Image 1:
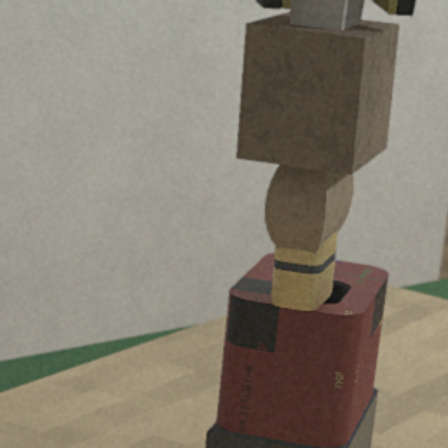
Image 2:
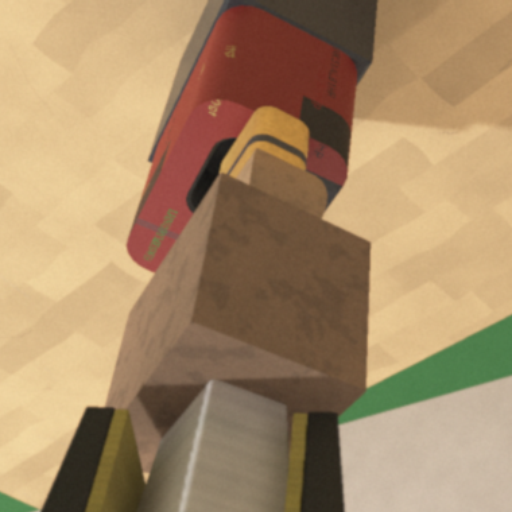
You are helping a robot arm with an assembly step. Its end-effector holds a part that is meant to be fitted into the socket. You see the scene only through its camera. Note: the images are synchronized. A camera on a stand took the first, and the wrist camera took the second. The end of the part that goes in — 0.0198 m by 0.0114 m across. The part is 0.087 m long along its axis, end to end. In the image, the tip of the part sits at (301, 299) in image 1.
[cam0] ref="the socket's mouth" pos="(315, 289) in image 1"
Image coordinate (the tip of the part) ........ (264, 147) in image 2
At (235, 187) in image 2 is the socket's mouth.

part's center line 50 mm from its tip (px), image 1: (320, 88)
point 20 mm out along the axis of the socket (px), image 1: (324, 210)
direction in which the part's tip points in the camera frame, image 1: [-0.09, 0.94, 0.32]
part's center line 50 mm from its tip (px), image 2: (233, 348)
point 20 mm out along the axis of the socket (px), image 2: (220, 256)
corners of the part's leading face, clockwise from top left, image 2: (262, 100), (313, 127), (267, 190), (218, 167)
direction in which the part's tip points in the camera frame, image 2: [0.02, -0.76, 0.65]
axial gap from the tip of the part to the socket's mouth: 0.6 mm
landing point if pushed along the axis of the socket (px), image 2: (265, 145)
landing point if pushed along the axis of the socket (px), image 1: (301, 301)

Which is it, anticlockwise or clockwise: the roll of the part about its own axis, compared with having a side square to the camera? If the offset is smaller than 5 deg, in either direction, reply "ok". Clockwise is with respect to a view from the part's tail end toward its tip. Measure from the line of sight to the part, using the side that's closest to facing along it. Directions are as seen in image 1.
clockwise

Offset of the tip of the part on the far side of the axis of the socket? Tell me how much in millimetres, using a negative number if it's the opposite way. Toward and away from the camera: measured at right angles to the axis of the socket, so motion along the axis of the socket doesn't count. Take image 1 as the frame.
-12.5

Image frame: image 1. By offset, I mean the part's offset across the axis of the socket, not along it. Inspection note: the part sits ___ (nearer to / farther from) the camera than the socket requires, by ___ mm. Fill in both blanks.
Nearer to, 12.5 mm

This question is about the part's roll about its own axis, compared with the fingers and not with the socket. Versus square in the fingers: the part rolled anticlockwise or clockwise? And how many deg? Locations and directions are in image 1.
clockwise, 30.8 deg

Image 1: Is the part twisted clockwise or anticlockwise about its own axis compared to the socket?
clockwise

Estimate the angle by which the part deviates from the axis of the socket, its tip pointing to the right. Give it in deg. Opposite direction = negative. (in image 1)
+1.5
